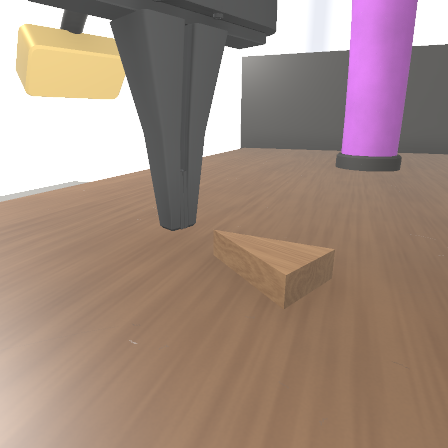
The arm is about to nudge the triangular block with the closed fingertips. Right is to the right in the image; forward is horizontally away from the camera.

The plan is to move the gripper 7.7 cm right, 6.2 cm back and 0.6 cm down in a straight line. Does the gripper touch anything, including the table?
Yes.
